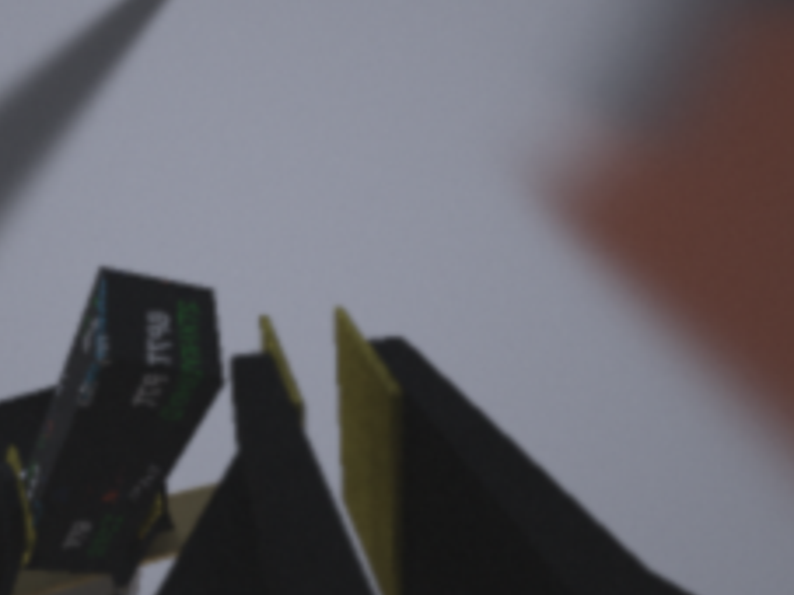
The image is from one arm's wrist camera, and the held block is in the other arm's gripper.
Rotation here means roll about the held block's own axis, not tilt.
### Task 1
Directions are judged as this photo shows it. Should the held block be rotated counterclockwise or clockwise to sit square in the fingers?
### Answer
counterclockwise
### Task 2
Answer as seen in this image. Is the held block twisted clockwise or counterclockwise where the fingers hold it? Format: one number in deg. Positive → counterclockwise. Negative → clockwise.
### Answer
-19
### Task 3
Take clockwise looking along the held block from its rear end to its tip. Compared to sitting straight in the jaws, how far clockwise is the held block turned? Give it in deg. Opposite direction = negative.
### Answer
-19
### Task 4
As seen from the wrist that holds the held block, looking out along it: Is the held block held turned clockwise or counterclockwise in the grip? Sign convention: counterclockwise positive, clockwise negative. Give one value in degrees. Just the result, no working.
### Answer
19
